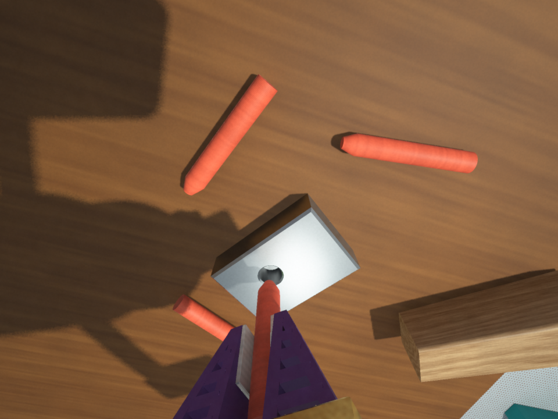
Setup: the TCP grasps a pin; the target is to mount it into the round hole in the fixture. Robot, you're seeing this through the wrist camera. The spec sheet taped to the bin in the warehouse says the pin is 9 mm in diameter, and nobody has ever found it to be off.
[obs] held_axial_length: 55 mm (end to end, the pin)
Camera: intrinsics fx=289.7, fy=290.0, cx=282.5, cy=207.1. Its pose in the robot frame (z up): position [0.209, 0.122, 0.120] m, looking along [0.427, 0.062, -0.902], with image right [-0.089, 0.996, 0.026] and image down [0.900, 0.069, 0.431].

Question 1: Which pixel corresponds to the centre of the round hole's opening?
(270, 275)
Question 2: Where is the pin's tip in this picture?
(269, 284)
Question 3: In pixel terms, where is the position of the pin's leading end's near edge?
(269, 280)
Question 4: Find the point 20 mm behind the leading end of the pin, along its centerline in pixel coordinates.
(268, 320)
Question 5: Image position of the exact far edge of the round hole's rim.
(270, 285)
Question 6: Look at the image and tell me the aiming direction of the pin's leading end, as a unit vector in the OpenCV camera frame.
[-0.02, -0.40, 0.92]
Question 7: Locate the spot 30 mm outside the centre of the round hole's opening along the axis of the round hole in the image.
(269, 330)
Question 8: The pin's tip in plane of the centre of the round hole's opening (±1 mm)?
No
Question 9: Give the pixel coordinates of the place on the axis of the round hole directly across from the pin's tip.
(270, 287)
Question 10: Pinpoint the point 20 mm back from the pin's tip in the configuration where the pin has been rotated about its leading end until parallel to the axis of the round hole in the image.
(268, 321)
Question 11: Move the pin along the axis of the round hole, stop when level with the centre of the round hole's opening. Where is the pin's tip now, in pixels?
(269, 273)
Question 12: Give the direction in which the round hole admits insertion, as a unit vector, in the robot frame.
[0.00, 0.00, -1.00]
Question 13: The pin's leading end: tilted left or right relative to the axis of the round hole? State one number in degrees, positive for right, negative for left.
0
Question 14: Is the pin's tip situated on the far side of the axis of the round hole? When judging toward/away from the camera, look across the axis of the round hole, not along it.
No
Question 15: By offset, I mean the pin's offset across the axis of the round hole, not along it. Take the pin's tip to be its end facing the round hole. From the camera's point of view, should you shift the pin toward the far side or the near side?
The far side
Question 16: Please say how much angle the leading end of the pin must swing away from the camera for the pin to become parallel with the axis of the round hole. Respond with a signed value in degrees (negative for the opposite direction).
-2
